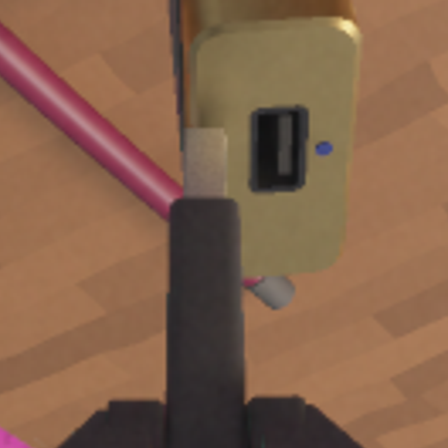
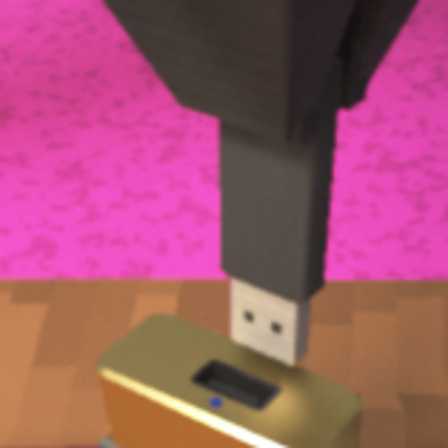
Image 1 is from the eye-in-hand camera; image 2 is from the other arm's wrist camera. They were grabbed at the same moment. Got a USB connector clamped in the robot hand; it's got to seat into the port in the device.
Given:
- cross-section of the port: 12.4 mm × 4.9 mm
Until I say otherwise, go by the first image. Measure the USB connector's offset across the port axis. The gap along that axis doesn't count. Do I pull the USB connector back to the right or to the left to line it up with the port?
right

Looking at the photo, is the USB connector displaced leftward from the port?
Yes

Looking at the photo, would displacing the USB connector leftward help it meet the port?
No

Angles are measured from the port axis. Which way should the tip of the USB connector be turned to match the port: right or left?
Left

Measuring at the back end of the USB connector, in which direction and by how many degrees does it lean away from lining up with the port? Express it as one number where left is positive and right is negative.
+4°

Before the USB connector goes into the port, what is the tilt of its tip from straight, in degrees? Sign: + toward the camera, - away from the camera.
-2°

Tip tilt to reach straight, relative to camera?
2° toward the camera.

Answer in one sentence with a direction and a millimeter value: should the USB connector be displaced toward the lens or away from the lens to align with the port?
It should be displaced 1.5 mm away from the lens.
